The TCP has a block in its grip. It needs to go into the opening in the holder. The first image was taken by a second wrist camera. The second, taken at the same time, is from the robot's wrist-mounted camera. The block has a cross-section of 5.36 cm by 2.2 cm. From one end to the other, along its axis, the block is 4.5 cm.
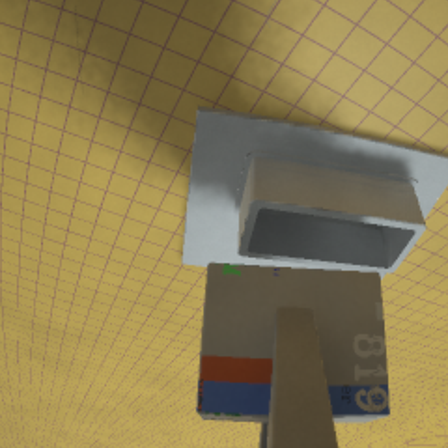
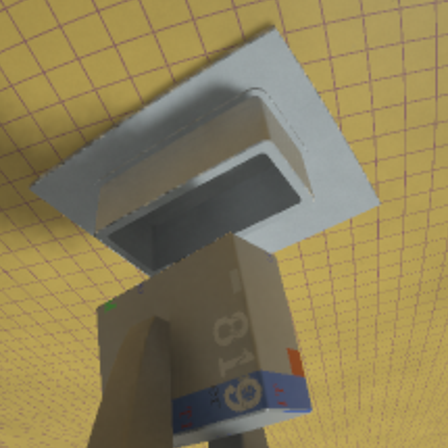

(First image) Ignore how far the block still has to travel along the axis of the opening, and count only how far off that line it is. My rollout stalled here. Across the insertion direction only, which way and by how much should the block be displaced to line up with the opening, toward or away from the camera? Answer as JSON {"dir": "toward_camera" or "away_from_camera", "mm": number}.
{"dir": "toward_camera", "mm": 2.3}
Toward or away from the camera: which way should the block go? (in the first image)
Toward the camera
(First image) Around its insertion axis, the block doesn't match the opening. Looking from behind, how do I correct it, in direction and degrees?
Clockwise by 7°
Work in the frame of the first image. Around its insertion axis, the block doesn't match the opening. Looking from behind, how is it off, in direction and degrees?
Counter-clockwise by 7°
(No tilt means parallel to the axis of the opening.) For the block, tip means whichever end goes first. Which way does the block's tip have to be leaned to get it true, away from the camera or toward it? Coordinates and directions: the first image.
Away
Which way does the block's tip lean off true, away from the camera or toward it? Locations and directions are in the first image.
Toward
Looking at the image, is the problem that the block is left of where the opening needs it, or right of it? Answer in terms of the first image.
It's left of it.
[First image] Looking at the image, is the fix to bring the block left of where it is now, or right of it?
The fix is to bring it right.
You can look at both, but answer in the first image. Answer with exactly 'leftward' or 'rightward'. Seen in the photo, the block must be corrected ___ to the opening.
rightward
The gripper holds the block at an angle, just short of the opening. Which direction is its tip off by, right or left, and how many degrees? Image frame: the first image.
Right, 3 degrees
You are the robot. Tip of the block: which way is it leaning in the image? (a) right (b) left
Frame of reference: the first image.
a
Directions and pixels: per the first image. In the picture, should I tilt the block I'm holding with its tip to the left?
Yes
